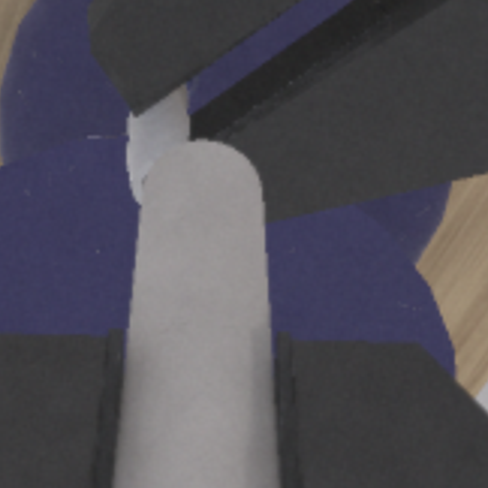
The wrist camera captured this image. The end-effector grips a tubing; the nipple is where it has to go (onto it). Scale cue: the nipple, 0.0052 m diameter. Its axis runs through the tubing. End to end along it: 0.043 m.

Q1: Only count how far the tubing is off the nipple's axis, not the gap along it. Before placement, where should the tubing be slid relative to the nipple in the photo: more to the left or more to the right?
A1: It should be slid more to the left.

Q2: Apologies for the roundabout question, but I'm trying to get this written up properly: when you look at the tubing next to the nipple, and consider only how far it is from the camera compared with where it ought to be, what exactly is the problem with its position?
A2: It's too close to the camera

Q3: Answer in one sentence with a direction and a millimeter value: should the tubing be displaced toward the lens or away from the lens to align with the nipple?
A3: It should be displaced 3.0 mm away from the lens.

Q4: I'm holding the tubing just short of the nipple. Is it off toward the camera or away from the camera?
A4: It's off toward the camera.

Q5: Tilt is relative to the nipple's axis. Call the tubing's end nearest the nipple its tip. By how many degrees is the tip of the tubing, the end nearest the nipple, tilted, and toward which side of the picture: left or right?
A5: 2° to the right

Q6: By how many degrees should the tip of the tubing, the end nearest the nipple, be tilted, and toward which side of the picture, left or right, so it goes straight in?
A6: 2° to the left

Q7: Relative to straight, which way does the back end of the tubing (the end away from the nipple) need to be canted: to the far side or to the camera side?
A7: Camera side
